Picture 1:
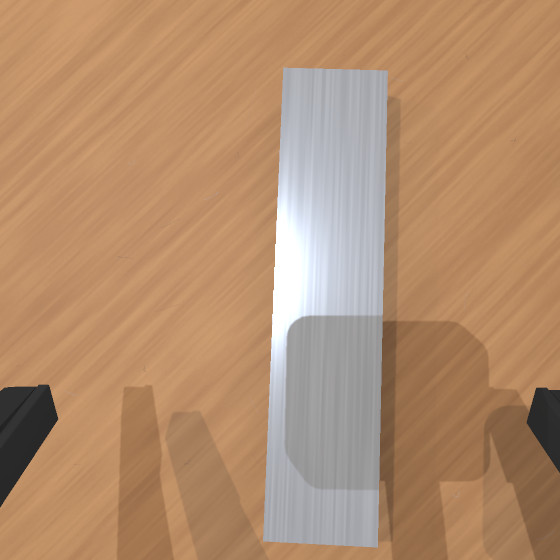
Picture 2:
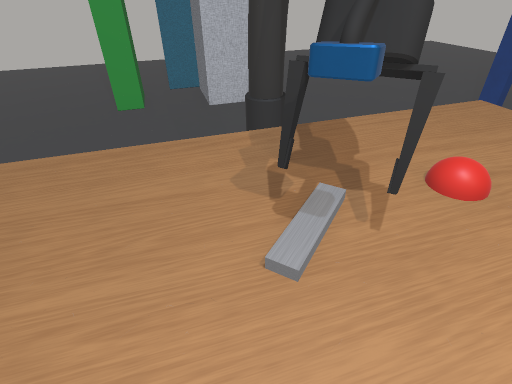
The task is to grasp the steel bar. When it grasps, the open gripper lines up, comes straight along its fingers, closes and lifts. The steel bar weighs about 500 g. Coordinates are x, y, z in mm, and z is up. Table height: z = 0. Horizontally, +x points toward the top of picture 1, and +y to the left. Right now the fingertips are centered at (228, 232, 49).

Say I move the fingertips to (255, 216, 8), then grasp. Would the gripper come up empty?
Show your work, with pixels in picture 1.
Open fingertips: (176, 289) and (509, 290)
Their height above the table: 8 mm
Way in: clear.
The fingers overlap it by 9 mm from their tips.
Width at the pads: 32 mm
Once gripped, the pads press on it head-on.
Weight: about 500 g
Center of mass: (326, 296)
The pads can hold that.
Answer: No

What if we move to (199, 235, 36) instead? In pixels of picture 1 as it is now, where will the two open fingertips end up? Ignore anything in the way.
(64, 513) and (494, 518)

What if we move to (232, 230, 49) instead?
(68, 383) and (542, 386)

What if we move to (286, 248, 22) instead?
(57, 180) and (413, 178)

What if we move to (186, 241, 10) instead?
(87, 524) and (437, 528)

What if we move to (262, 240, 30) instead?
(69, 258) and (456, 258)
